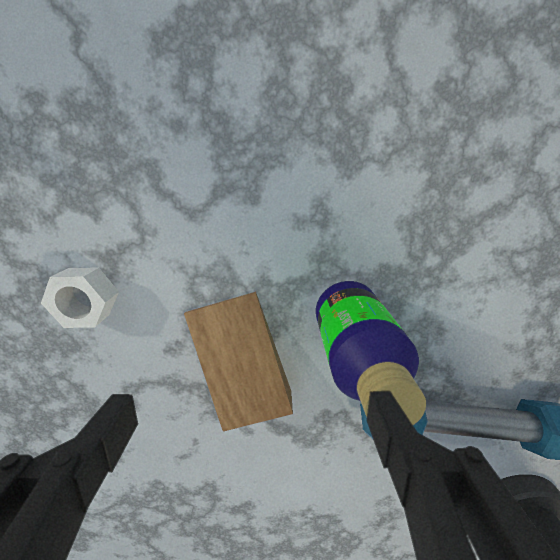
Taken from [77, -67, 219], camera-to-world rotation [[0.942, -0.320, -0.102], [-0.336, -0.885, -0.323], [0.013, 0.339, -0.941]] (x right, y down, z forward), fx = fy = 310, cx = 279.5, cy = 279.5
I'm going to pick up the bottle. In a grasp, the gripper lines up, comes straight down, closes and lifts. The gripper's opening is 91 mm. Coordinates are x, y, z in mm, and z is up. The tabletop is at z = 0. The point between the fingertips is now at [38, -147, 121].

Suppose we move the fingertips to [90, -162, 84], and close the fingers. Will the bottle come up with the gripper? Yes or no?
No

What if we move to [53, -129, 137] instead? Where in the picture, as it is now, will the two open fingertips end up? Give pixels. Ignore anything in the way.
[129, 389] and [412, 386]

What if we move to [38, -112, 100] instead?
[117, 310] and [333, 308]

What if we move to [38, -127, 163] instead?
[24, 475] and [396, 470]

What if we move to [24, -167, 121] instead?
[130, 455] and [348, 452]
